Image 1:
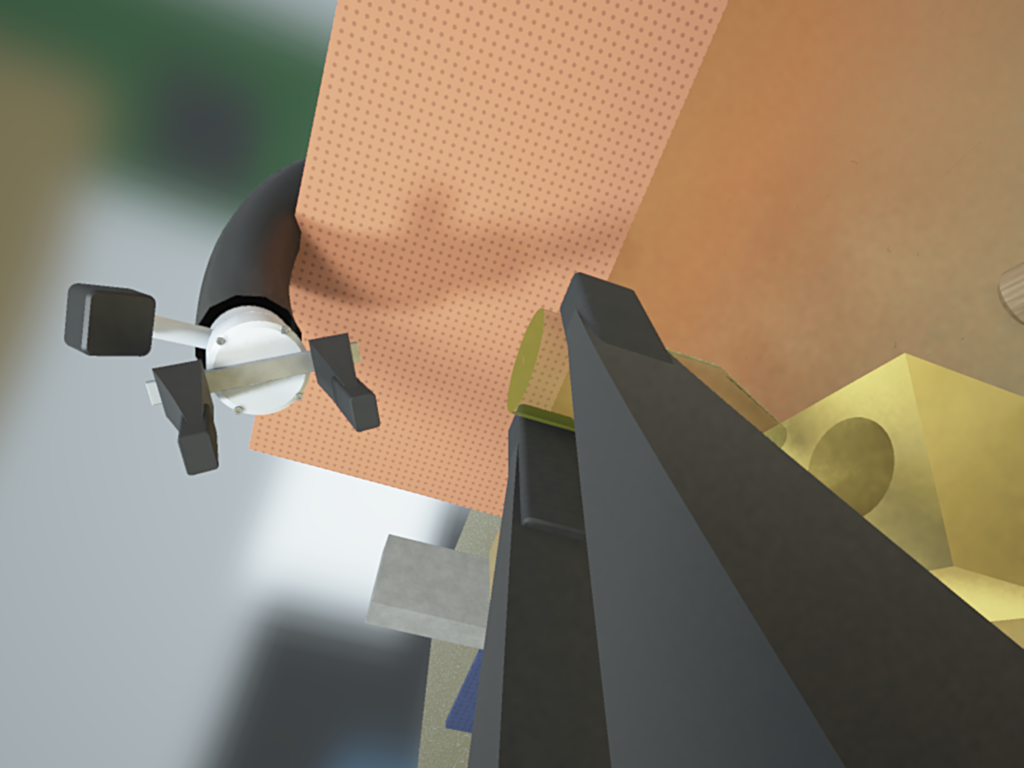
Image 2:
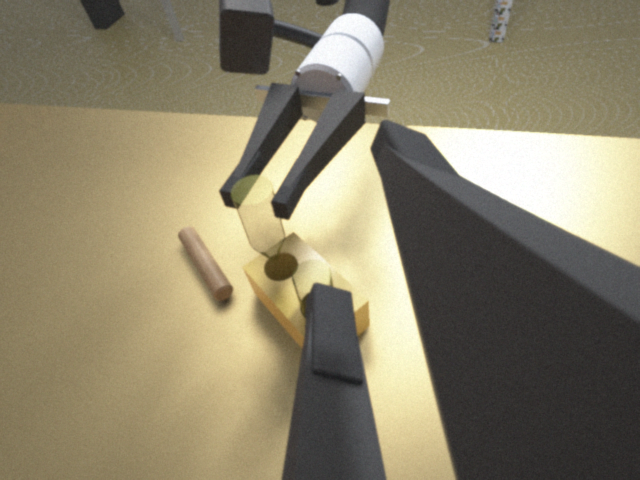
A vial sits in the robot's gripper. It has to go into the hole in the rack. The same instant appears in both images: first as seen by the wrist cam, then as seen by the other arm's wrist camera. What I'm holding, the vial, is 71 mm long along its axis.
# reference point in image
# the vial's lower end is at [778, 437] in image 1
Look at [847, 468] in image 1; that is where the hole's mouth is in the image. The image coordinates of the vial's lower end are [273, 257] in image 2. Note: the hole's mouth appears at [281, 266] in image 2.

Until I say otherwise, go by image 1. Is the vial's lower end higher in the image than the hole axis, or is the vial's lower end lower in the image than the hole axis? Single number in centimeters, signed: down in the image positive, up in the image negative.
-0.21
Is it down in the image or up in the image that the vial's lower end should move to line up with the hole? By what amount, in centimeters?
down, 0.21 cm
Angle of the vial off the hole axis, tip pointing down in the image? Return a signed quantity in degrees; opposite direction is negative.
-1
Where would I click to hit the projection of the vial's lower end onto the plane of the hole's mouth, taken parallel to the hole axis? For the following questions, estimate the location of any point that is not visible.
[837, 456]
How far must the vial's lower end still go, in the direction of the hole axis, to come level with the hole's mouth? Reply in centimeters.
1.87 cm
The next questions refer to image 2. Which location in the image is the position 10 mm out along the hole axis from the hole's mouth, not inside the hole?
[278, 259]
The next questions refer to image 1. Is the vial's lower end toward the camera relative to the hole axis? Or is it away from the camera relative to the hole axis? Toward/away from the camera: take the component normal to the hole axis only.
away
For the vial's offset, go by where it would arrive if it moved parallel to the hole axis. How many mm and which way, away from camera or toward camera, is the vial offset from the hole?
4.4 mm away from the camera.
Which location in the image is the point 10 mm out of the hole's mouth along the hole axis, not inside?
[814, 458]
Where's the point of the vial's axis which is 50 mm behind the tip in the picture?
[604, 384]
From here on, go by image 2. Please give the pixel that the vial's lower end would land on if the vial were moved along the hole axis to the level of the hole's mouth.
[278, 271]
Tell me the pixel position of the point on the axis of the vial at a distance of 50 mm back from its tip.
[259, 212]
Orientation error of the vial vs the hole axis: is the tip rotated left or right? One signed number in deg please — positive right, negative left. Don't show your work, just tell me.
-1
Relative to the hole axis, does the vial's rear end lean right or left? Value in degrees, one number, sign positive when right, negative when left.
1
